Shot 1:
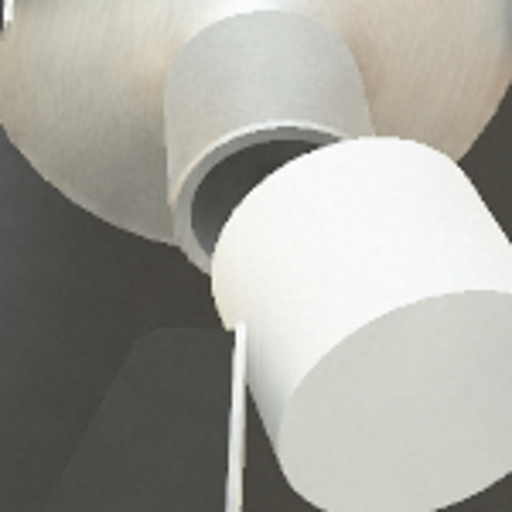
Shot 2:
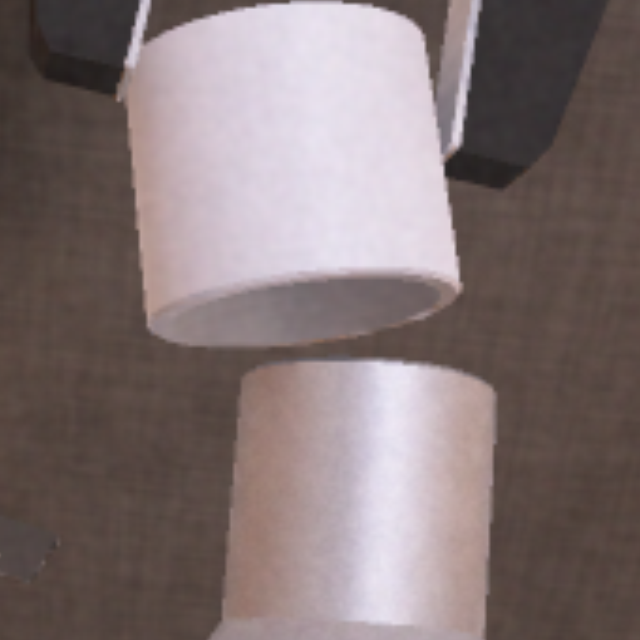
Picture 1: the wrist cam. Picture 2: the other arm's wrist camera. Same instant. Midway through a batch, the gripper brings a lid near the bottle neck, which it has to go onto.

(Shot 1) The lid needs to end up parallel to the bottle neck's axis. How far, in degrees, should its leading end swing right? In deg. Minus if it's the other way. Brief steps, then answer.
Leading end at (346, 250)
10 mm back along its center line: (393, 340)
If it were straight, that would be at (365, 344)
The difference has a component of 27.9 px right
At about 15.1 px/mm, that's 27.9 / 15.1 = 1.8 mm
Its back end leans asin(1.8 / 10) = 10° that way, so its leading end points left
Answer: +10
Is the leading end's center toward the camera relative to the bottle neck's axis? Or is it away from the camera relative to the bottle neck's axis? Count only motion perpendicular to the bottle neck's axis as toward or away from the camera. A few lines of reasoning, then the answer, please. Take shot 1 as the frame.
Shot 1: leading end at (346, 250), bottle neck at (280, 212)
Shot 2: leading end at (304, 313), bottle neck at (368, 386)
Let g be the gap along the axis, d the offset away from shot 1's camera, and s the offset to the right in shot 1
s ≈ 4.2 mm
In shot 1 it looks 3.5 mm out along the axis: 0.62 g + 0.78 d - 0.02 s = 3.5
In shot 2 it looks 4.4 mm out along the axis: 0.98 g - 0.2 d + 0.08 s = 4.4
Solving: g = 4.4 mm, d = 1.1 mm
Answer: away
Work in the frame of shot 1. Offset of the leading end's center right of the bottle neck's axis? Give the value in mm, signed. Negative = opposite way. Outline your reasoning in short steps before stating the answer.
Leading end at (346, 250), bottle neck at (280, 212)
Gap along the axis ≈ 4.3 mm
Pushed straight on, it lands at (339, 214)
Its miss has a component of 57.5 px right
Scale that way ≈ 13.69 px/mm
Offset = 57.5 / 13.69 = 4.2 mm
Answer: +4.2
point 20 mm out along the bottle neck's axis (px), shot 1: (309, 402)
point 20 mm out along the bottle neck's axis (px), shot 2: (385, 91)
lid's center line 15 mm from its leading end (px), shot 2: (278, 92)
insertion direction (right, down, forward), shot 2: [-0.09, 0.92, -0.38]
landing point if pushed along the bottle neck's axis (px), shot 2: (300, 380)
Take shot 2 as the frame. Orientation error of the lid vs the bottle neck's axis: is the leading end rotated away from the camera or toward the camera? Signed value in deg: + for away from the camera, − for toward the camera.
+2
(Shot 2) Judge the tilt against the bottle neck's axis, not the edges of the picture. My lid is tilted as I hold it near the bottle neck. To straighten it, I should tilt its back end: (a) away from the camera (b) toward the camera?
a
